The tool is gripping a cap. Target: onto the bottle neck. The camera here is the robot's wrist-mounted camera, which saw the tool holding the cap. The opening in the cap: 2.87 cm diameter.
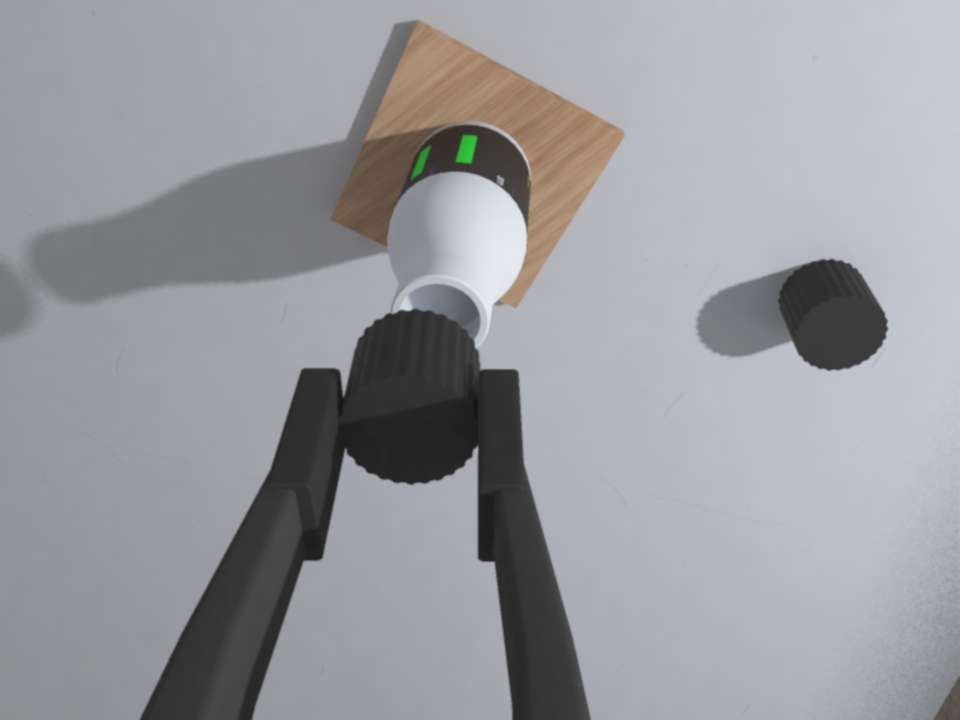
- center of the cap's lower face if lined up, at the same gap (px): (432, 353)
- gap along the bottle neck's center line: 17 mm
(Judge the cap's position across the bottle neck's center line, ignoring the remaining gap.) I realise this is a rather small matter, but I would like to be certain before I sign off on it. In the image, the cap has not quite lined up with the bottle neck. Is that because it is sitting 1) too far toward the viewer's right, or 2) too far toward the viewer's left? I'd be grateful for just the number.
2
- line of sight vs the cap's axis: 35°
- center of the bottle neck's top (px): (439, 319)
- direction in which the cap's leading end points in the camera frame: [0.00, -0.57, 0.82]
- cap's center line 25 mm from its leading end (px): (410, 423)
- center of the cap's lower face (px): (417, 362)
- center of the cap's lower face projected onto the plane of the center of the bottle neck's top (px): (425, 328)
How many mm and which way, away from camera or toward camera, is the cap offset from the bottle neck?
4 mm away from the camera.
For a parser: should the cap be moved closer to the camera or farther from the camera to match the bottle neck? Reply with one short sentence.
It should be moved closer to the camera.
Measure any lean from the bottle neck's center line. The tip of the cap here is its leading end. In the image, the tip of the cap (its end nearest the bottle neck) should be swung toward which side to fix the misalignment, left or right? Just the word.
right
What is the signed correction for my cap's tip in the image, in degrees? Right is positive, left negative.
4°
